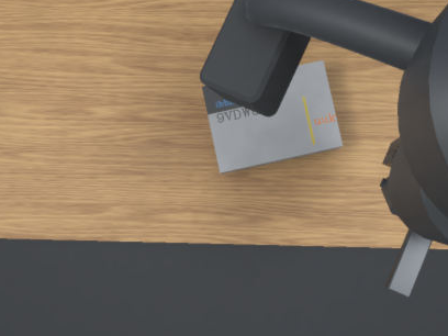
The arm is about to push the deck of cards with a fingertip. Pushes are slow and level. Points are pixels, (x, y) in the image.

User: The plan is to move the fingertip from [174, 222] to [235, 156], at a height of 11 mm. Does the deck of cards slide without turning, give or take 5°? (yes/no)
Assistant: yes
